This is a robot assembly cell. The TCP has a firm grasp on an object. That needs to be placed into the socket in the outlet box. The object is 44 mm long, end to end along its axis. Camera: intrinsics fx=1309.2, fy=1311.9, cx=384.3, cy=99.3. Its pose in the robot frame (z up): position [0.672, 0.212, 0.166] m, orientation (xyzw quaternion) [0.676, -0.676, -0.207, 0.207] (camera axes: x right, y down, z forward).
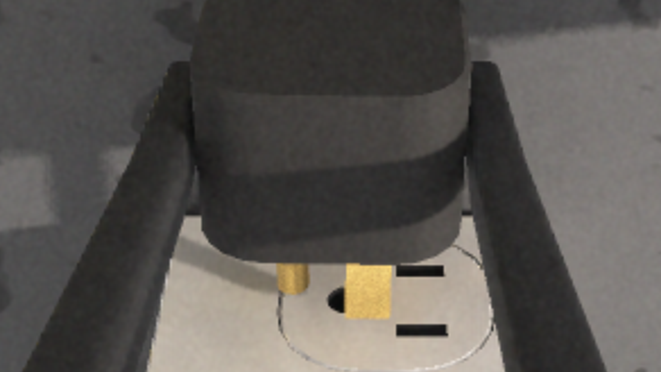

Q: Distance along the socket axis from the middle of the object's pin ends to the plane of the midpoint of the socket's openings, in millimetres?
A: 2.3 mm

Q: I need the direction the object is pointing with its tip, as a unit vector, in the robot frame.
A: [-1.00, 0.02, 0.00]

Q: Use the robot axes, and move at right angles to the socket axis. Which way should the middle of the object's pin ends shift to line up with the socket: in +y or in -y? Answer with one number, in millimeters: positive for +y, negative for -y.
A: -7.8

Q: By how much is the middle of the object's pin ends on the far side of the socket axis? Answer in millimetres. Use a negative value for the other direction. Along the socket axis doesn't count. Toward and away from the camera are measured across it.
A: 0.6

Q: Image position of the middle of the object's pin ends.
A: (333, 286)

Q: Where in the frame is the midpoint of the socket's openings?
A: (386, 299)

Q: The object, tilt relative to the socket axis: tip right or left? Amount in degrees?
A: Left, 1.1°

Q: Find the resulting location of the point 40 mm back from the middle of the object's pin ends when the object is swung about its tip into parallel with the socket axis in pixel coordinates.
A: (326, 55)

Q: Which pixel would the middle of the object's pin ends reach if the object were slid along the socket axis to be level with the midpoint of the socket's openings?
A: (333, 298)

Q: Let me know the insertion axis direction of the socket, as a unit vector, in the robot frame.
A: [-1.00, 0.00, 0.00]

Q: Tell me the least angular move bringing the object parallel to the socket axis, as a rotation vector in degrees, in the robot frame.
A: [0, 0, 1]
